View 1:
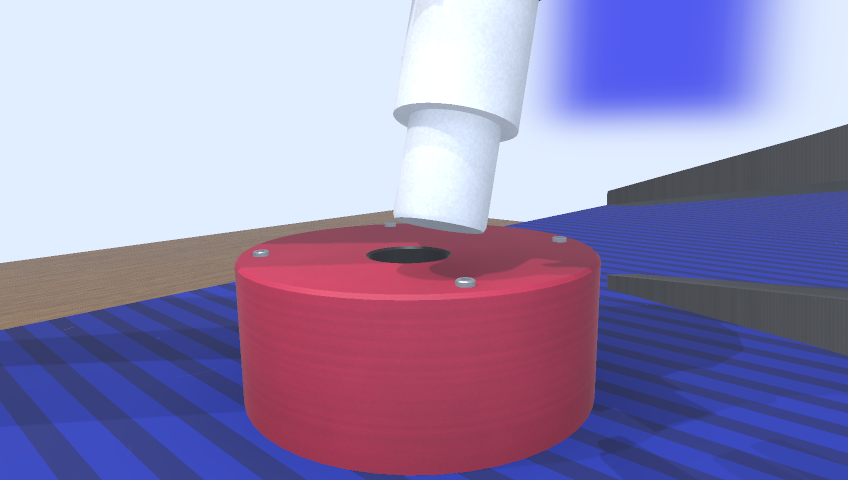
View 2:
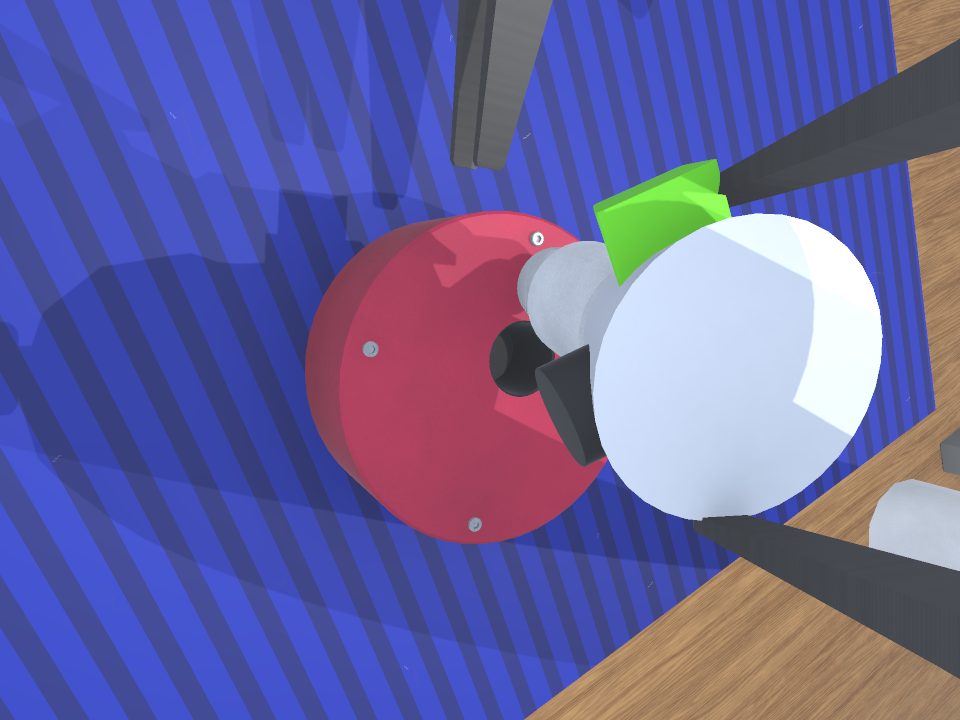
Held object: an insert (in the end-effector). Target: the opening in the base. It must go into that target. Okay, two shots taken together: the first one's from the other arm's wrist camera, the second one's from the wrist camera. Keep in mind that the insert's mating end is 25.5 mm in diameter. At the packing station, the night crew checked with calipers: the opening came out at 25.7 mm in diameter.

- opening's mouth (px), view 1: (408, 254)
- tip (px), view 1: (438, 225)
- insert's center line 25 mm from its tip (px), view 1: (453, 136)
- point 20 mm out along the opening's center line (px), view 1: (407, 191)
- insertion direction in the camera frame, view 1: [0.01, 0.98, 0.18]
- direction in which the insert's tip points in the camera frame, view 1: [-0.16, 0.98, -0.07]
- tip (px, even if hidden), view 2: (552, 285)
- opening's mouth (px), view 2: (522, 358)
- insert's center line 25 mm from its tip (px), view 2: (580, 298)
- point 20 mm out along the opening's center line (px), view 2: (555, 366)
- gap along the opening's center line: 13 mm
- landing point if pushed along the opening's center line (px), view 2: (532, 284)
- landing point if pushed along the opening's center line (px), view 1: (439, 271)

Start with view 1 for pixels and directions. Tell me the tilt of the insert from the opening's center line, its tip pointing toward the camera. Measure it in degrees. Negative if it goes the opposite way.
+14

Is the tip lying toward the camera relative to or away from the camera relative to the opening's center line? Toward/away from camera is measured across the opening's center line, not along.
toward

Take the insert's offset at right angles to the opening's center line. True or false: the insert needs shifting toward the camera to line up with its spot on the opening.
False

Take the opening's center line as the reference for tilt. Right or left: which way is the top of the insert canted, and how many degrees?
Right, 10 degrees

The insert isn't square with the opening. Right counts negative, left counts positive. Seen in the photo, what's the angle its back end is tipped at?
-10°

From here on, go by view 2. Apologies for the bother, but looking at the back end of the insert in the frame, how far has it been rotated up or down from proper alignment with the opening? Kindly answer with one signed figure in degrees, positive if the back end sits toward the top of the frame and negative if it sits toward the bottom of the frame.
-10°

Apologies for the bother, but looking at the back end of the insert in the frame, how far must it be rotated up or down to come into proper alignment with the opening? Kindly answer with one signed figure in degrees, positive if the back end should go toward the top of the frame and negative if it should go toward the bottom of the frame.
+10°
